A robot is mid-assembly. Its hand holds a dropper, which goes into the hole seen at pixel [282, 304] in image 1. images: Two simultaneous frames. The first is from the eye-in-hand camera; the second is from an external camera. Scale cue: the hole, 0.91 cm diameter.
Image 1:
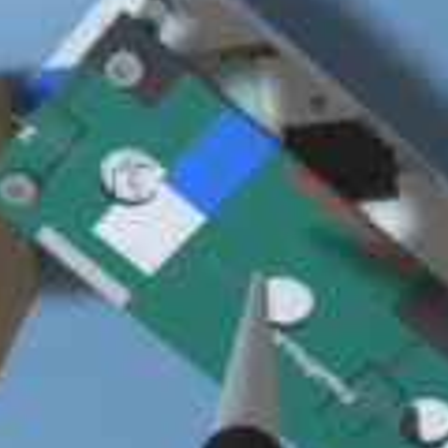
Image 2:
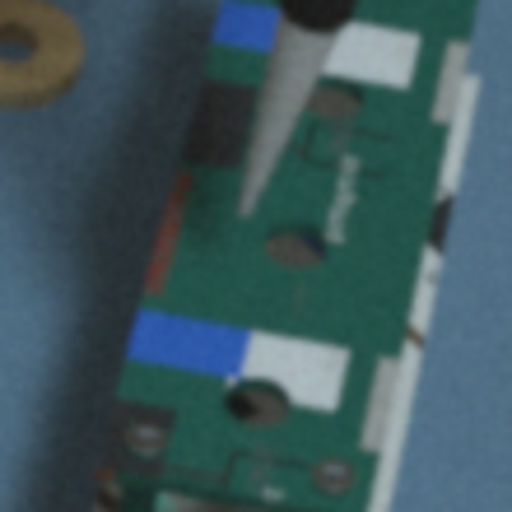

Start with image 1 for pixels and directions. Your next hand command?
Tilt the dropper's rear end 11 degrees to the near side, pivoting on its tip. Shift the dropper 3.6 mm right and 11.6 mm to the far side. Then slide it straight in.
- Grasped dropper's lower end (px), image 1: (260, 274)
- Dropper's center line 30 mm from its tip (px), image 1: (246, 426)
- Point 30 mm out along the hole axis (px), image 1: (273, 412)
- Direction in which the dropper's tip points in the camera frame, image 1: [0.12, -0.55, 0.82]
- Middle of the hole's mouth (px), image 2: (296, 244)
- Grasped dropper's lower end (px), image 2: (243, 212)
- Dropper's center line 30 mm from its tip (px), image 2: (303, 39)
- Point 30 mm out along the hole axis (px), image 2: (322, 86)
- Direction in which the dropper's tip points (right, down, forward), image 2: [-0.19, 0.68, 0.71]
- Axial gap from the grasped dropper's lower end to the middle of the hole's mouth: 13.8 mm
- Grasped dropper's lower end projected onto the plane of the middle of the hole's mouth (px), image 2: (232, 283)
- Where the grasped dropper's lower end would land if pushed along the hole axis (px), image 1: (266, 233)
